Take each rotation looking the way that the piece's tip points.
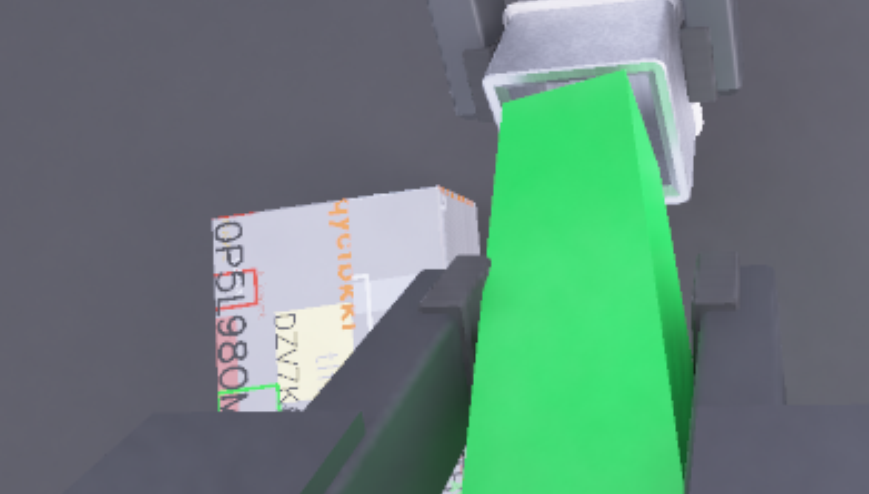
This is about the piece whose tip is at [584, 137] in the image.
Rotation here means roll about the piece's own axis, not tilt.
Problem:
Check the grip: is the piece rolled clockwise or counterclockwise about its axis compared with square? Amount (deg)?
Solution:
11° counterclockwise
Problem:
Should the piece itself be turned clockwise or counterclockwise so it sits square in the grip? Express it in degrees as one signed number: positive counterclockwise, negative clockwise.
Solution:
-11
